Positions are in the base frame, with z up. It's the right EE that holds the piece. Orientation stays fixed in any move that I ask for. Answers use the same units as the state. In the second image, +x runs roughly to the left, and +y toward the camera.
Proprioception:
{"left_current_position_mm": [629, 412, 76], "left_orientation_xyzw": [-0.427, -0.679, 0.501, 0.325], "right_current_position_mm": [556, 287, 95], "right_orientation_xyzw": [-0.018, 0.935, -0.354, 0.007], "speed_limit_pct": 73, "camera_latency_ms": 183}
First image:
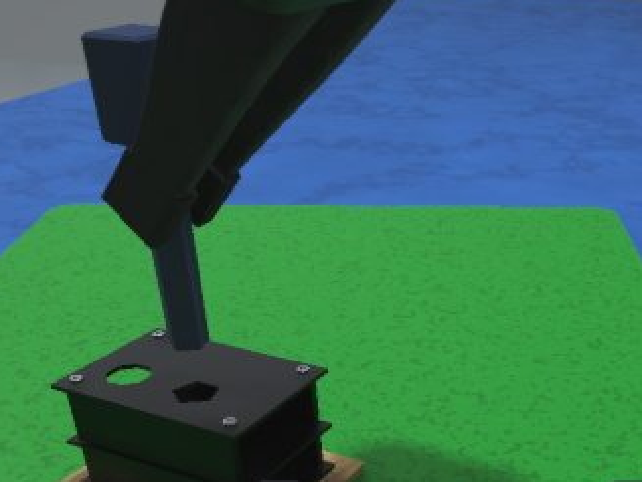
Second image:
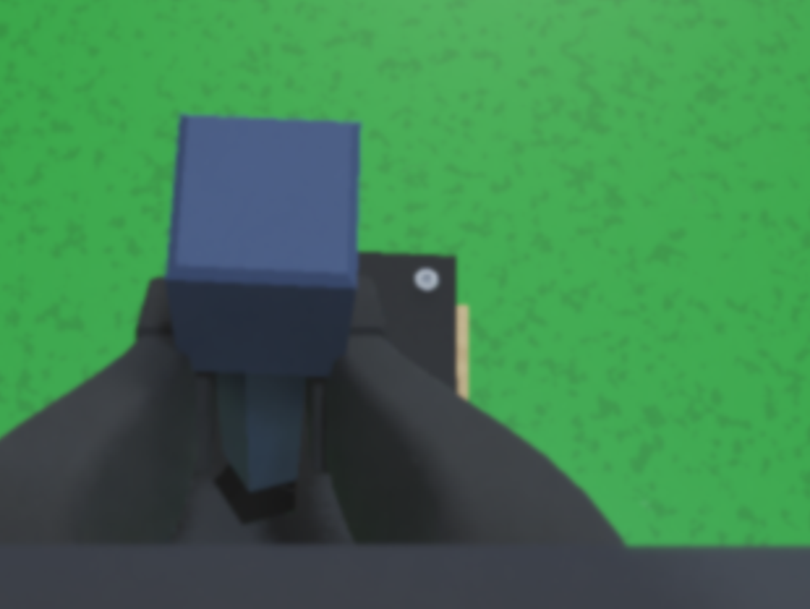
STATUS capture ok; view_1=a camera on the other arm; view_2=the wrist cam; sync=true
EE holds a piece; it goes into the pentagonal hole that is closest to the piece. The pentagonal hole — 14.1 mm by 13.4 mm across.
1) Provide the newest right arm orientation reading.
[-0.018, 0.935, -0.354, 0.007]
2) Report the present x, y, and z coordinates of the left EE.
[629, 412, 76]
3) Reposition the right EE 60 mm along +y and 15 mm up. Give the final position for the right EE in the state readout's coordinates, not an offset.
[556, 347, 110]
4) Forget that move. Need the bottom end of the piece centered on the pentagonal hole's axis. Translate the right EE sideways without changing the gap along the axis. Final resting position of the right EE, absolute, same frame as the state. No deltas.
[557, 287, 95]
